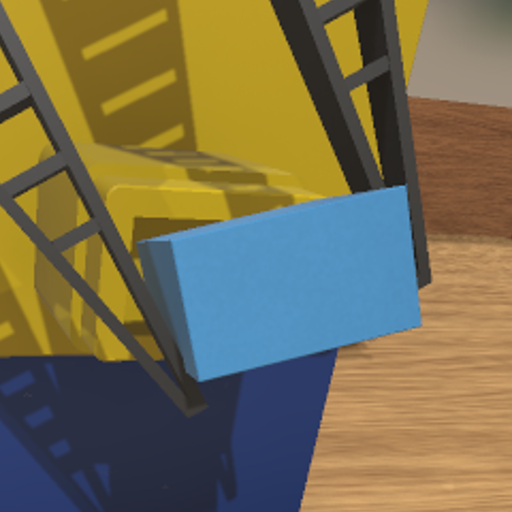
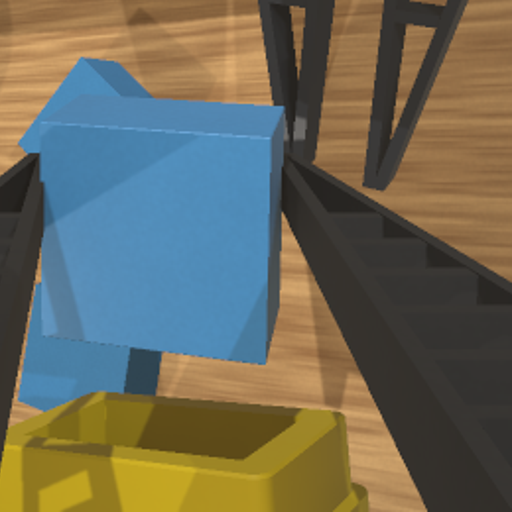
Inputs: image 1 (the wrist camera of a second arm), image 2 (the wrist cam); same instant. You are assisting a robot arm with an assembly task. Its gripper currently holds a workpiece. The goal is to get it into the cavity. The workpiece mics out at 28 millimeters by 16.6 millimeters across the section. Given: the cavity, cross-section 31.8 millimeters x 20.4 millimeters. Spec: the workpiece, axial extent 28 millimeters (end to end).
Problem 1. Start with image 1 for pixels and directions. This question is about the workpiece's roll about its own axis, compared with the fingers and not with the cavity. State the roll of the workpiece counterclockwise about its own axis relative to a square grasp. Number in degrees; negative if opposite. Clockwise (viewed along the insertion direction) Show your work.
Across its leading end, its midline runs from (225, 220) to (244, 328)
Square in the fingers, that would run from (211, 226) to (258, 323)
So it's rolled about 15° clockwise
=> -15
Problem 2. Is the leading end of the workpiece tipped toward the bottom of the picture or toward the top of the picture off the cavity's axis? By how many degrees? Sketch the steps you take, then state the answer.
Leading end at (235, 275)
20 mm back along its center line: (278, 282)
If it were straight, that would be at (302, 317)
The difference has a component of 36.2 px toward the top of the picture
At about 7.56 px/mm, that's 36.2 / 7.56 = 4.8 mm
Its rear end leans asin(4.8 / 20) = 14° that way, so its leading end points toward the bottom of the picture
=> 14 degrees down
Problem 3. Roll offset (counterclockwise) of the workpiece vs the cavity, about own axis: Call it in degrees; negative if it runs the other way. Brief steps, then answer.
Across its leading end, its midline runs from (225, 220) to (244, 328)
Matched to the cavity, that would run from (240, 219) to (231, 330)
So it's rolled about 15° counterclockwise
=> 15
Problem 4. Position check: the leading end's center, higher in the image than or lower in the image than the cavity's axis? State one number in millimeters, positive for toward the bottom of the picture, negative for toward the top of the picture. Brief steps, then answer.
Leading end at (235, 275), cavity at (213, 279)
Gap along the axis ≈ 14.4 mm
Pushed straight in, it lands at (198, 252)
Its miss has a component of 28.3 px toward the top of the picture
Scale that way ≈ 5.72 px/mm
Offset = 28.3 / 5.72 = 4.9 mm
=> -4.9
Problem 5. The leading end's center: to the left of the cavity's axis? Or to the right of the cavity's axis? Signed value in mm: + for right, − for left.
-3.1
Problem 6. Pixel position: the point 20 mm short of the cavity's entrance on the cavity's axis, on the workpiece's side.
(267, 316)
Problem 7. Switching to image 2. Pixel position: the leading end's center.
(164, 321)
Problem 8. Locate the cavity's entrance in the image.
(164, 425)
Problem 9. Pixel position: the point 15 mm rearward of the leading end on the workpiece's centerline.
(165, 211)
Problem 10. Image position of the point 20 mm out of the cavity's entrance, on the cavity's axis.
(154, 273)
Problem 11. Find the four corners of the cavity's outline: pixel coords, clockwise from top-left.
(23, 434), (103, 399), (303, 417), (242, 460)
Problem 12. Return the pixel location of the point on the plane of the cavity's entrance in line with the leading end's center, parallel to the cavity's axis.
(172, 437)
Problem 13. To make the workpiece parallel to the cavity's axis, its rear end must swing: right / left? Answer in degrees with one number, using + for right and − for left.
-4
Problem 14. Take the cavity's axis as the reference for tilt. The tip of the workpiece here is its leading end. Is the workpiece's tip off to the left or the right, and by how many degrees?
The left, 4°
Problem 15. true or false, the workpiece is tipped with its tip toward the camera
false
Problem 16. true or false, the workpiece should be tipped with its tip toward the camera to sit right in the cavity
true
